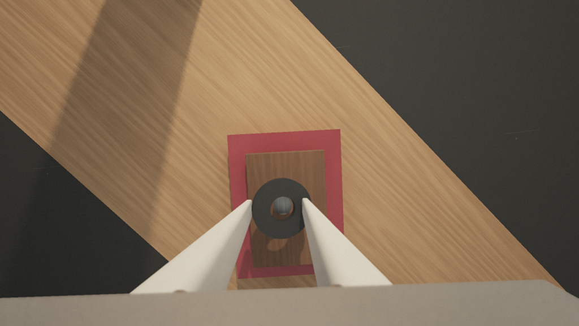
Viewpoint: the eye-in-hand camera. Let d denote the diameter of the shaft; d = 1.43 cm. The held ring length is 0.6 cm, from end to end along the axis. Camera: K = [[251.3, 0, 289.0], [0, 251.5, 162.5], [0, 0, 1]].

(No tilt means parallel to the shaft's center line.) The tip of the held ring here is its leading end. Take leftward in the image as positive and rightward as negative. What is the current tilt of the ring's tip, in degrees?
14°
